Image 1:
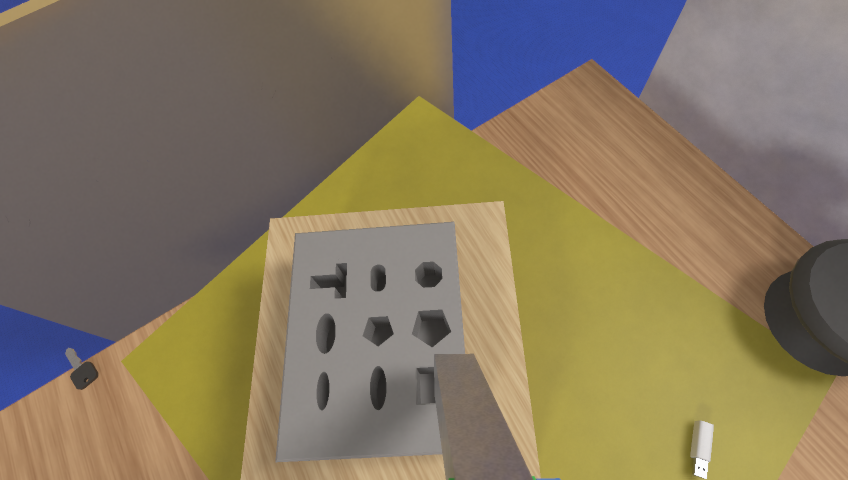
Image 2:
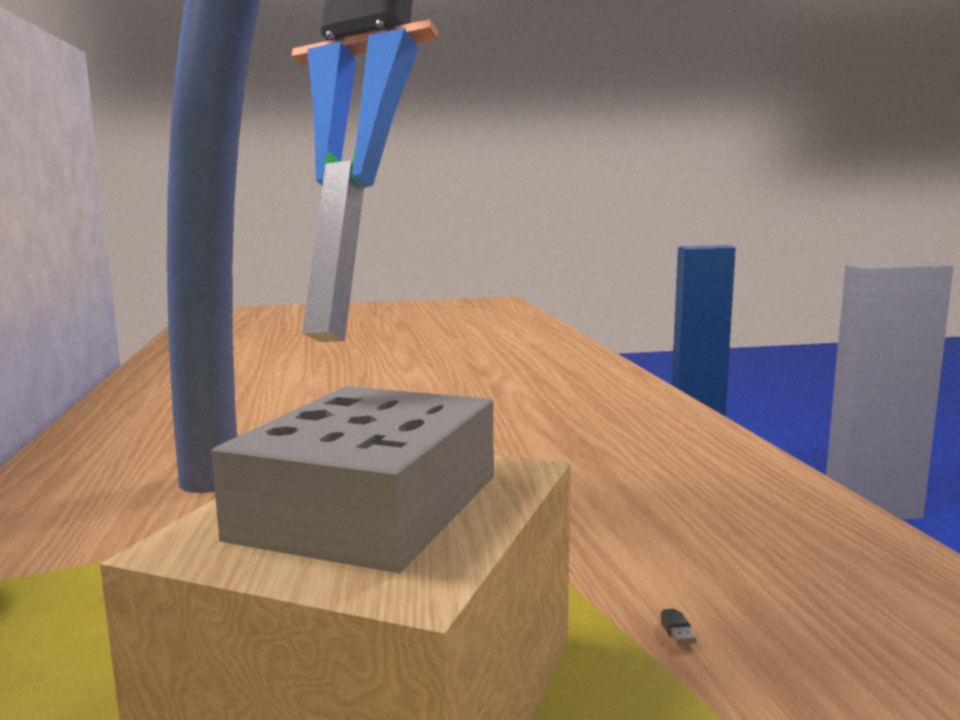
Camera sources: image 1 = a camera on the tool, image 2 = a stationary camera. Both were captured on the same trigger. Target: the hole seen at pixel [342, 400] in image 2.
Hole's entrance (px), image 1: (434, 384)
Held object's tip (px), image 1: (454, 373)
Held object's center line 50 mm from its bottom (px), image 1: (468, 426)
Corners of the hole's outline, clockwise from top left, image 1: (416, 367), (450, 365), (452, 401), (417, 403)
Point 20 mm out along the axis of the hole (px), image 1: (431, 378)
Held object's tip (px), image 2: (323, 337)
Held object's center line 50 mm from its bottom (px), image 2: (335, 251)
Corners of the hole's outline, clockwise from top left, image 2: (321, 403), (337, 395), (363, 398), (348, 406)
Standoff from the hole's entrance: 35 mm
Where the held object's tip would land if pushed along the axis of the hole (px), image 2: (326, 398)
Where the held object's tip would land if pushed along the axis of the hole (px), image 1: (455, 384)
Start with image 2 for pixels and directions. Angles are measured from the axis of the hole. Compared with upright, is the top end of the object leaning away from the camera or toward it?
away
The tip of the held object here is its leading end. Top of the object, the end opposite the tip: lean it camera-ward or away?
Camera-ward
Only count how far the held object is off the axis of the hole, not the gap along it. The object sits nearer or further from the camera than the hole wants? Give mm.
Further, 6 mm.
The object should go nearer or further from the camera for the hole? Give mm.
Nearer, 6 mm.
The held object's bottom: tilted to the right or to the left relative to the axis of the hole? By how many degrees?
Left, 10°
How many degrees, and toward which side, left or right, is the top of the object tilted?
10 degrees, right
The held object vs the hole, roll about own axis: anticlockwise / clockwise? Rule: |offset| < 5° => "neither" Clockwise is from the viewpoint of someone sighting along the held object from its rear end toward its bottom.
neither
